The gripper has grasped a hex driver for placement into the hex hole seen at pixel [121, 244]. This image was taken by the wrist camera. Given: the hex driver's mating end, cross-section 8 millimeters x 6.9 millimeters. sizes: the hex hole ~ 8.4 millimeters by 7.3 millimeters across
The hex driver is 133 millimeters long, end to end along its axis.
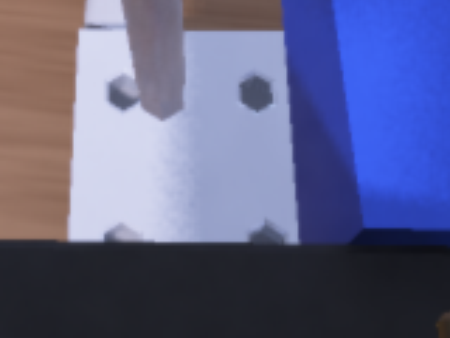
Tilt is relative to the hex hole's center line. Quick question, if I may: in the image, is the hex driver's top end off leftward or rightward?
It is off 3.6° leftward.

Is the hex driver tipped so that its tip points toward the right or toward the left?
Its tip points toward the right.

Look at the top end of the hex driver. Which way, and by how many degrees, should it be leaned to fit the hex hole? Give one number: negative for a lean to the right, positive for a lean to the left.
-3.6°

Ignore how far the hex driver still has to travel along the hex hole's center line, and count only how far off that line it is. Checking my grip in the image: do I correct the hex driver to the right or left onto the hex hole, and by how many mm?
Left, 7 mm

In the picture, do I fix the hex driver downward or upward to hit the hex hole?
Fix it downward in the picture.

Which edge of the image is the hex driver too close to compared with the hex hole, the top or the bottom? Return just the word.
top

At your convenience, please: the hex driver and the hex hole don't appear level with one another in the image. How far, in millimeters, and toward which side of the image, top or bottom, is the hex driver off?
Toward the top, 13 mm
